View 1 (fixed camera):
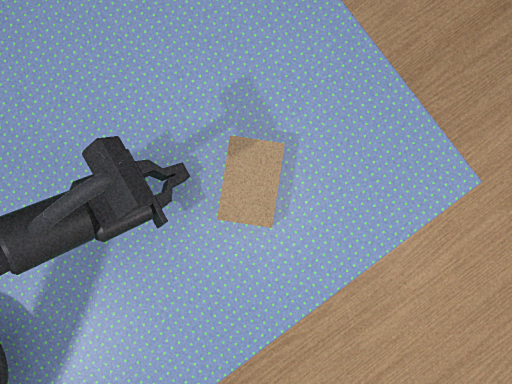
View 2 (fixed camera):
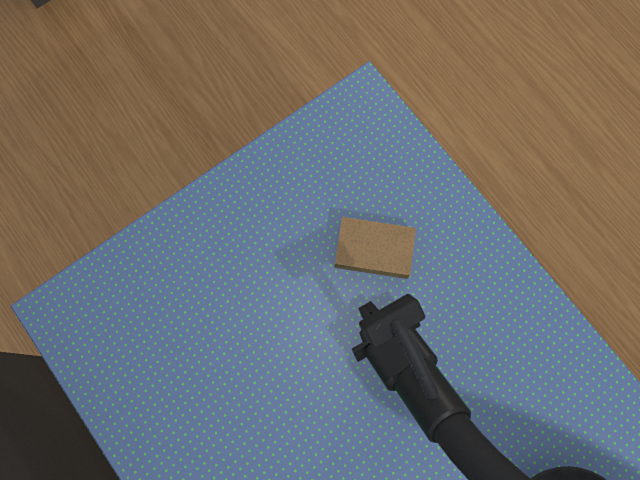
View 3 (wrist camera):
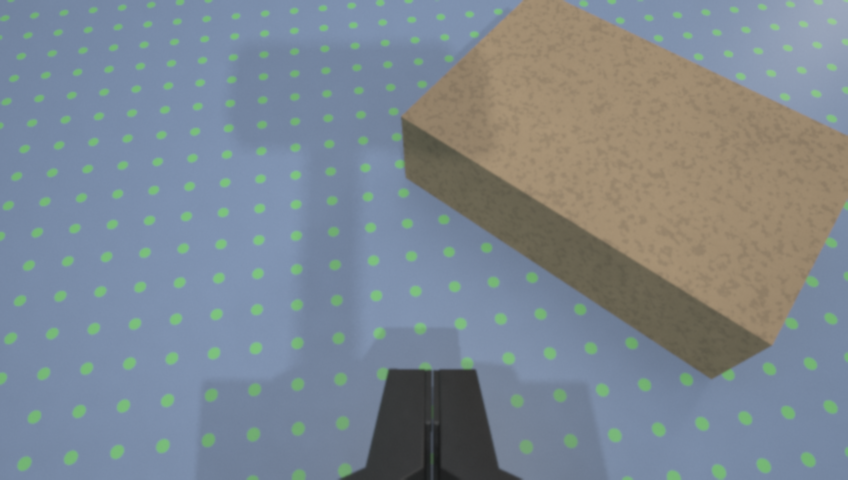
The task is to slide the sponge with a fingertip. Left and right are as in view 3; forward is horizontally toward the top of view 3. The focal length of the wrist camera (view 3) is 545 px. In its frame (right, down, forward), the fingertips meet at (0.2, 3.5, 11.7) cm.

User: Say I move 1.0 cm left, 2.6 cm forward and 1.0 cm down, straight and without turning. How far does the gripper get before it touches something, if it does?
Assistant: About 1.3 cm

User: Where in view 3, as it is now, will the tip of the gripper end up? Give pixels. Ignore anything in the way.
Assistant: (390, 306)

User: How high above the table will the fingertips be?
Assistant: 0.1 cm
